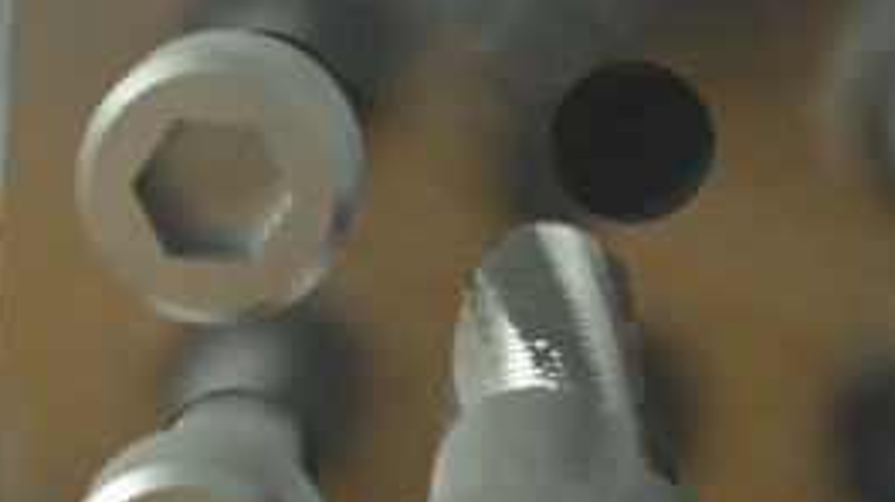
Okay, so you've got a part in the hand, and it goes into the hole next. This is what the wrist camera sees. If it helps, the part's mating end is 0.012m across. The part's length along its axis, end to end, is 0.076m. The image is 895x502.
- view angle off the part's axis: 14.7°
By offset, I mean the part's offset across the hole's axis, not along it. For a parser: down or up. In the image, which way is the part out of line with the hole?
down
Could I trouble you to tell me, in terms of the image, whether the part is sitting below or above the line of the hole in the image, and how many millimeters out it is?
Below, 7 mm
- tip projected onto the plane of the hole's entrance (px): (549, 236)
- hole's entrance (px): (631, 142)
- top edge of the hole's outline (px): (633, 61)
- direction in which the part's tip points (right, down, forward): [0.09, -0.16, 0.98]
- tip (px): (548, 302)
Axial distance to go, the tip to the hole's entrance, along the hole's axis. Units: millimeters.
Hard to tell when looking along the axis: probably 18 to 39 mm. A look from the side would settle it.
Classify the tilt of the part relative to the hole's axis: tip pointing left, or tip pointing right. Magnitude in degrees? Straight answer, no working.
0.4° right
